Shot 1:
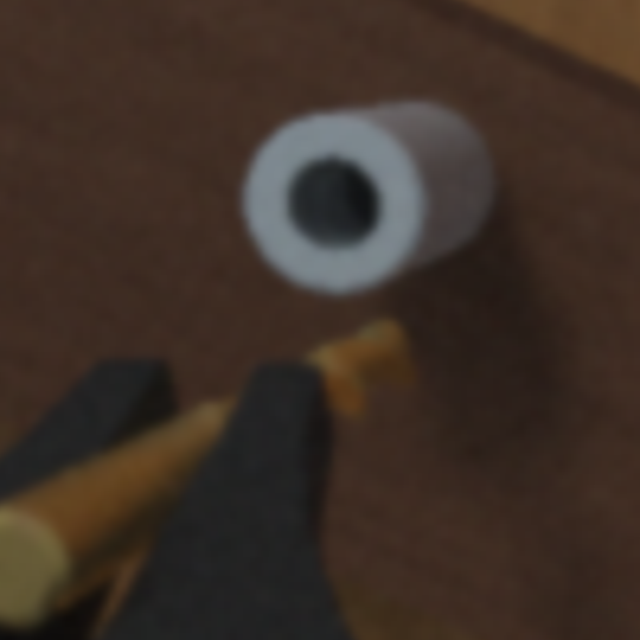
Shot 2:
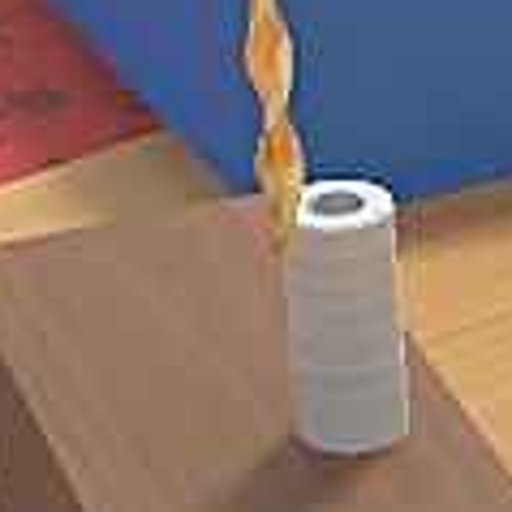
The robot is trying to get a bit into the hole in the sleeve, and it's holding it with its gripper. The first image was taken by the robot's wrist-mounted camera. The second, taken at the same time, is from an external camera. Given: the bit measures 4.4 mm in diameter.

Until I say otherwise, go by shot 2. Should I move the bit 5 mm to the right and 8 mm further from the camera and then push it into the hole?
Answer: Yes. It's already straight, so go ahead.
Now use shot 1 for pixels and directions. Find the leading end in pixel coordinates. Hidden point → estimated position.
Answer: (393, 354)
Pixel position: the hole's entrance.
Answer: (333, 205)
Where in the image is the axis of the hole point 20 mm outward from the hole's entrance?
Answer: (238, 234)
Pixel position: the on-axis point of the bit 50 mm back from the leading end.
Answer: (81, 527)
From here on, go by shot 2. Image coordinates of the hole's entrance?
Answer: (335, 202)
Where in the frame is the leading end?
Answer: (287, 243)
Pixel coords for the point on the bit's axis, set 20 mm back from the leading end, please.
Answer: (266, 43)
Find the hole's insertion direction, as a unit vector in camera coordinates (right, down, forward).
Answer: [0.11, 0.91, 0.41]
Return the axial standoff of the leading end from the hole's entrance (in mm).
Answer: 0 mm
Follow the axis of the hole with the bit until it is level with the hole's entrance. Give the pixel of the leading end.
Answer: (288, 244)
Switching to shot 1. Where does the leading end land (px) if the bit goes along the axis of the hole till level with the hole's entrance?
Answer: (394, 353)
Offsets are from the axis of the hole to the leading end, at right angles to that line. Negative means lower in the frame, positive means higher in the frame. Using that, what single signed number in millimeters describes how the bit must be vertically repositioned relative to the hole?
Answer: +9 mm
